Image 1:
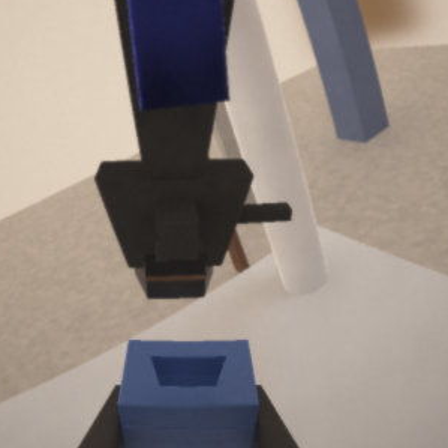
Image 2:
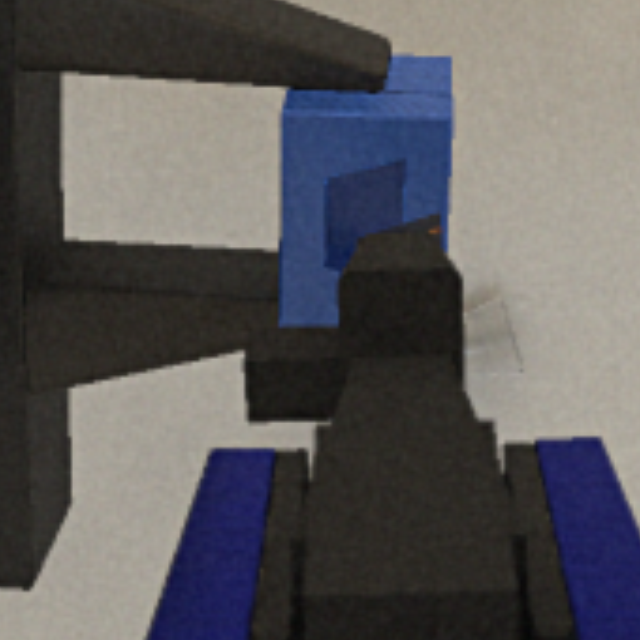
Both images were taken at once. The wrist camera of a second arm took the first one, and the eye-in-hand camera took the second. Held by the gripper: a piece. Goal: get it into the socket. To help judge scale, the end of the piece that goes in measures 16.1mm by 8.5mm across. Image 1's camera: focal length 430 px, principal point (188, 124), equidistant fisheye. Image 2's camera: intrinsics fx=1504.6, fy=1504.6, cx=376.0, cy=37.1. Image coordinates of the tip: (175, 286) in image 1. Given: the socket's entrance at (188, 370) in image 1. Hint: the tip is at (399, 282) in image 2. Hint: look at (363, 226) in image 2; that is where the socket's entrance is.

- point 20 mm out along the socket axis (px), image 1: (188, 299)
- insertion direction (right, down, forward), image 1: [0.00, 0.97, 0.26]
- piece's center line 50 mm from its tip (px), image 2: (410, 594)
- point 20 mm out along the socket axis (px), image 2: (355, 305)
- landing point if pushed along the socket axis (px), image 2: (402, 207)
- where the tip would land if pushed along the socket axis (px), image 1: (176, 355)
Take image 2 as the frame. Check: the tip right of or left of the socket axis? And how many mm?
right, 4.4 mm
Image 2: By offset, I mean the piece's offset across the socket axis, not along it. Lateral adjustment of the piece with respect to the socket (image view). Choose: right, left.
Left
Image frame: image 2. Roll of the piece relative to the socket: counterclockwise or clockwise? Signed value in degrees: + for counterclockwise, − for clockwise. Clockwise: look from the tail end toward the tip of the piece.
4
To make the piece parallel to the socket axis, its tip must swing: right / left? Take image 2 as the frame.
right
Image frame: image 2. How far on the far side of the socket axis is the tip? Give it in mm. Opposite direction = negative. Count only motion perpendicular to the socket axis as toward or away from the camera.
-2.7
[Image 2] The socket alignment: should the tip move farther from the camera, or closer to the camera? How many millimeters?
farther, 2.7 mm
